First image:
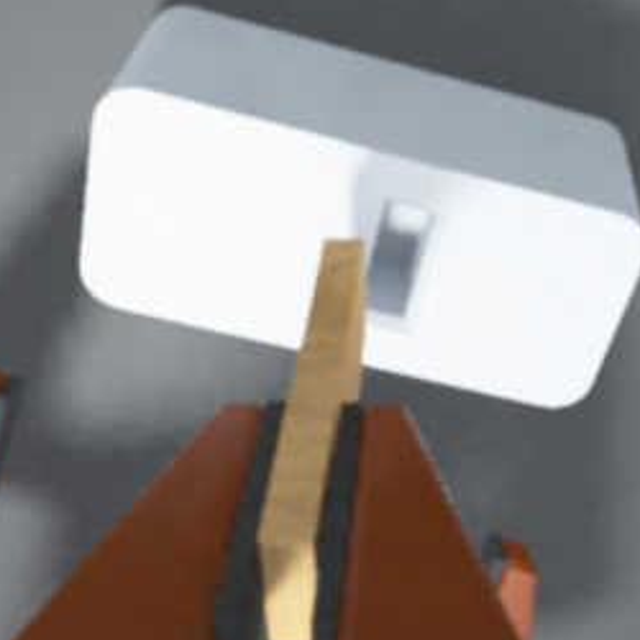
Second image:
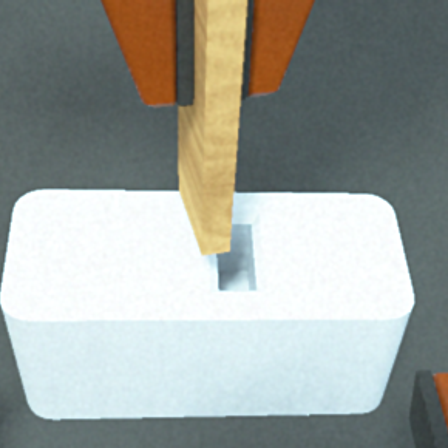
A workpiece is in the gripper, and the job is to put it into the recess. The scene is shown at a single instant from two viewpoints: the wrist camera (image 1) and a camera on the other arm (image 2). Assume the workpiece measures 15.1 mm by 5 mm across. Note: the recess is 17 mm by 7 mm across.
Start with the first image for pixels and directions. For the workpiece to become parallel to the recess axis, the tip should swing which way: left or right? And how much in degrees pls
0°
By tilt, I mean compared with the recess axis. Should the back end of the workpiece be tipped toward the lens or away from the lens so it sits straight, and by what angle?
Toward the lens, 3°
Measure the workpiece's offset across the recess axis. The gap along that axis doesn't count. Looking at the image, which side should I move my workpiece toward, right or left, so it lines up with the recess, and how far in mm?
Right, 6.0 mm
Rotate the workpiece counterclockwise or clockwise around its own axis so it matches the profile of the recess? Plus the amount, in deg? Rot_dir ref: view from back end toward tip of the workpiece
14° clockwise
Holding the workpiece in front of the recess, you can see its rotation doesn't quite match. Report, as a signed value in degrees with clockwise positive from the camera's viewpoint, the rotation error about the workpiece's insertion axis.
-14 degrees
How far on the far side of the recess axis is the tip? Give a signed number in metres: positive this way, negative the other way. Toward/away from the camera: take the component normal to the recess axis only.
-0.0004
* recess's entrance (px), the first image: [395, 268]
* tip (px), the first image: [346, 287]
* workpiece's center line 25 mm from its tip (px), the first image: [323, 416]
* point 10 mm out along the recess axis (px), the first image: [390, 308]
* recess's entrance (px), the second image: [235, 250]
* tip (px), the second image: [203, 222]
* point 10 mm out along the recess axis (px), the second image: [238, 209]
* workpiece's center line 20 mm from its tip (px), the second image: [206, 132]
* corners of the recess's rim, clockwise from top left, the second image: [215, 217], [252, 218], [257, 285], [218, 285]
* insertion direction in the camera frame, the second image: [-0.09, 0.59, 0.80]
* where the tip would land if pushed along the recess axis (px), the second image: [203, 251]
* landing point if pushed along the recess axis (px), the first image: [350, 258]
